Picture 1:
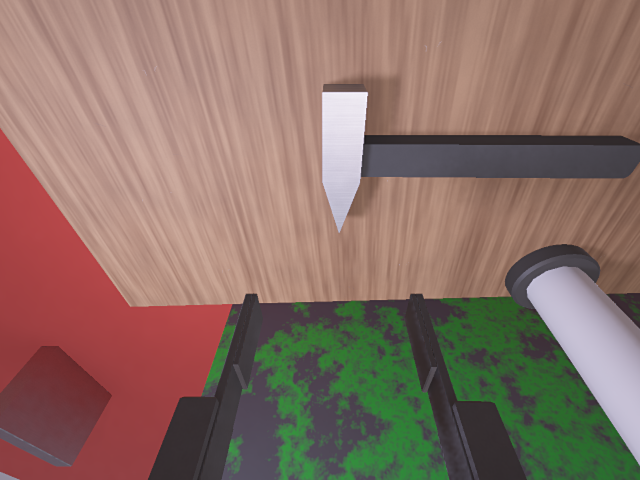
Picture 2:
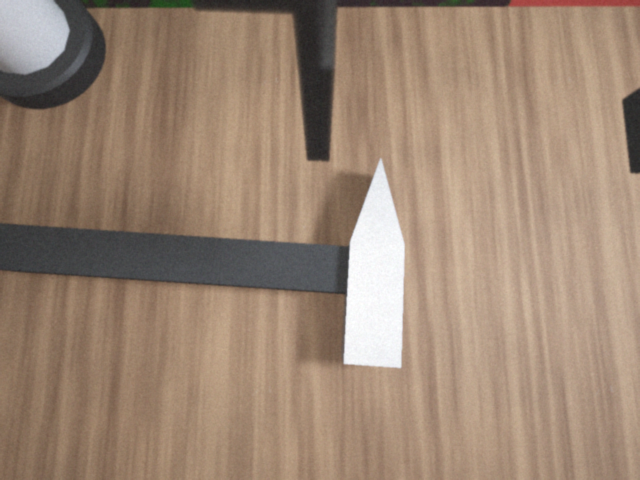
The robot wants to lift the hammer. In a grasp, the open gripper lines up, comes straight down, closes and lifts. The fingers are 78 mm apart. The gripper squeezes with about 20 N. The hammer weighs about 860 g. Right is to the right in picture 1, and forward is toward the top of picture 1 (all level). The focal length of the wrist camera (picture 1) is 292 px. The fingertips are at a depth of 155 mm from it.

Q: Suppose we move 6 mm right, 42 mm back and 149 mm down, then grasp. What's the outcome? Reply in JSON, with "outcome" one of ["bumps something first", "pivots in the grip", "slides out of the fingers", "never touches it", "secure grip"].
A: {"outcome": "pivots in the grip"}

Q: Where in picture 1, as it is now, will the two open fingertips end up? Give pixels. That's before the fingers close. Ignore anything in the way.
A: (298, 218) and (375, 217)
